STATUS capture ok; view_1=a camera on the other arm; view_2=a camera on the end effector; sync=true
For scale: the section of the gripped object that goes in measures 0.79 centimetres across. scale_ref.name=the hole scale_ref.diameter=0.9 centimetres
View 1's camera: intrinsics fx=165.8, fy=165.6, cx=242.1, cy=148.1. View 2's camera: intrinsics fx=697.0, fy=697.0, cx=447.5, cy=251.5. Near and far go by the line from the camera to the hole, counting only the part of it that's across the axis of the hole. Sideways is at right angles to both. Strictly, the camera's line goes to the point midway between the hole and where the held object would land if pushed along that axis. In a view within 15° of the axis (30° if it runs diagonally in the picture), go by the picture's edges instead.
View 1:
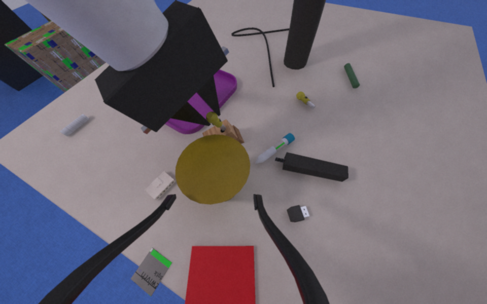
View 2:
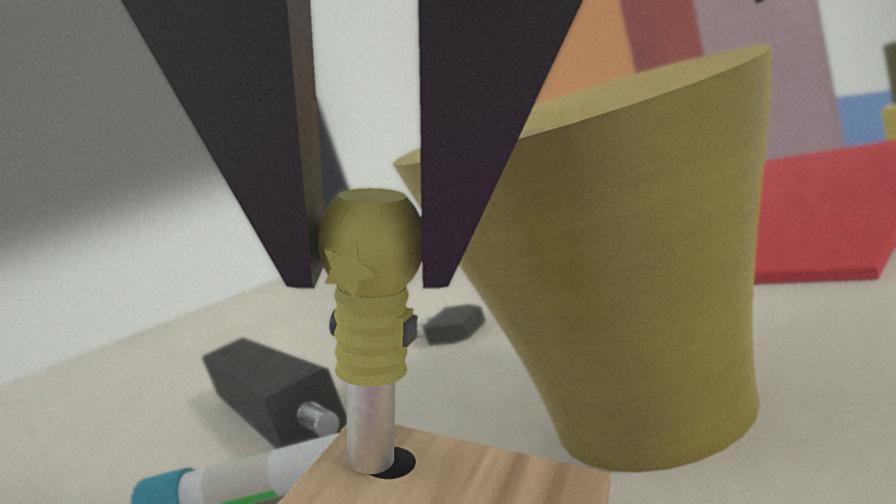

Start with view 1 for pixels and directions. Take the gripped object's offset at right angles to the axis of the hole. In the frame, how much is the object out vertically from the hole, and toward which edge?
3 mm, toward the top edge
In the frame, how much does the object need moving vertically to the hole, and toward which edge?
3 mm, toward the bottom edge
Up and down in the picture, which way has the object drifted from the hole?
Up
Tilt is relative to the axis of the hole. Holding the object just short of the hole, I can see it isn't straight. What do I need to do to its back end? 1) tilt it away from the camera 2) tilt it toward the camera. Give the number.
1
